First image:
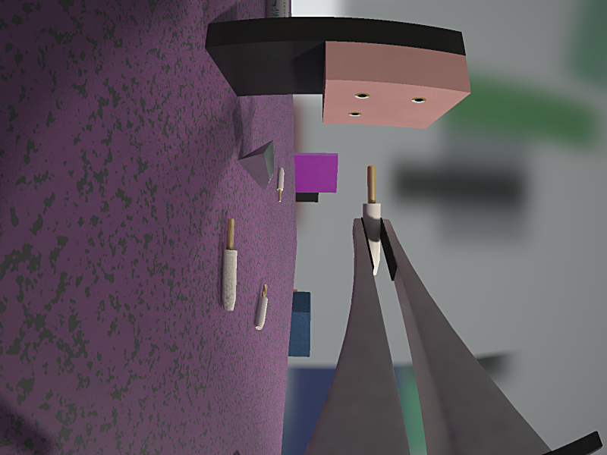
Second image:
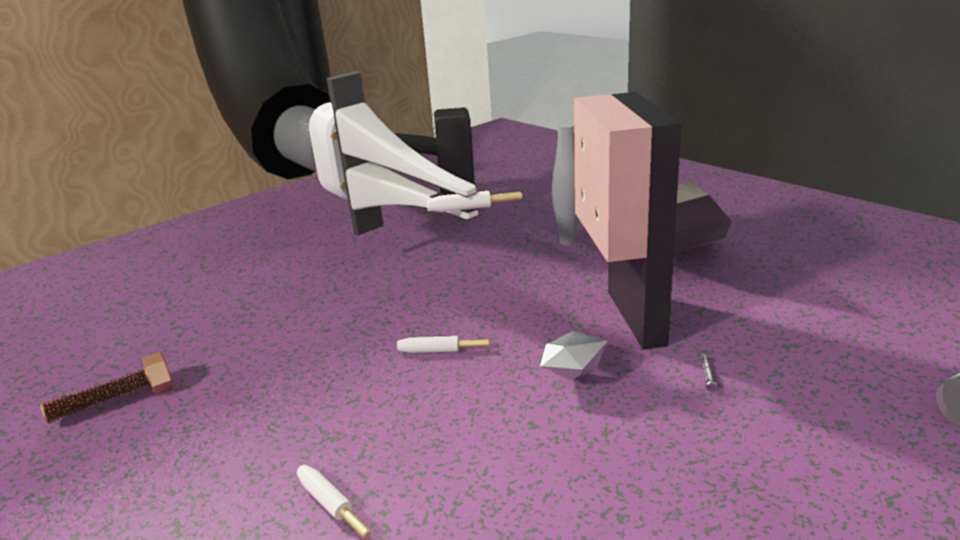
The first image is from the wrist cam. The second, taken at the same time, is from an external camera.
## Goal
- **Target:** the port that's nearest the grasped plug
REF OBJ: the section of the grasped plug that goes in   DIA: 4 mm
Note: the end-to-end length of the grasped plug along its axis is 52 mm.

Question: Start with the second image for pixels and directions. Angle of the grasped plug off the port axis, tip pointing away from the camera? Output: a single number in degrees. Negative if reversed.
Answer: 1
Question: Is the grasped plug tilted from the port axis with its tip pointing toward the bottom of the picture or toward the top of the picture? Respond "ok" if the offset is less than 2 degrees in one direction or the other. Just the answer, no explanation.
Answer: ok
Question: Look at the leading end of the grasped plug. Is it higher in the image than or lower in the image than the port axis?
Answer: higher
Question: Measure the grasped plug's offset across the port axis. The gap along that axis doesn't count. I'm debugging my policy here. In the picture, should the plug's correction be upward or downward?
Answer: Downward
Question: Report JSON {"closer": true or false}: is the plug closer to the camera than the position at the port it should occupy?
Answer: {"closer": true}
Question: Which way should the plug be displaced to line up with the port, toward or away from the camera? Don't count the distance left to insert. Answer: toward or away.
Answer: away
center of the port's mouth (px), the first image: [362, 95]
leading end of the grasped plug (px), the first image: [371, 165]
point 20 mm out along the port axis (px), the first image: [363, 134]
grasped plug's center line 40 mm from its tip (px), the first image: [371, 250]
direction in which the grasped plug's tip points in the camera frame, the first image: [0.00, -1.00, -0.07]
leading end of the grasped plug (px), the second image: [521, 195]
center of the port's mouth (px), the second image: [582, 194]
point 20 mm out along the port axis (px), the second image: [547, 198]
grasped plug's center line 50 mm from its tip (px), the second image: [430, 205]
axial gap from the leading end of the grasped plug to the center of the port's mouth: 34.7 mm
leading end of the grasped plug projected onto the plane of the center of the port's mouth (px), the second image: [583, 188]
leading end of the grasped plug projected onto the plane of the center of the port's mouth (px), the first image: [369, 97]
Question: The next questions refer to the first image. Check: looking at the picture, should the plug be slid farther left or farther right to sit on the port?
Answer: Farther left
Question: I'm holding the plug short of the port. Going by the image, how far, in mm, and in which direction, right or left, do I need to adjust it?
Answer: 3.7 mm, left
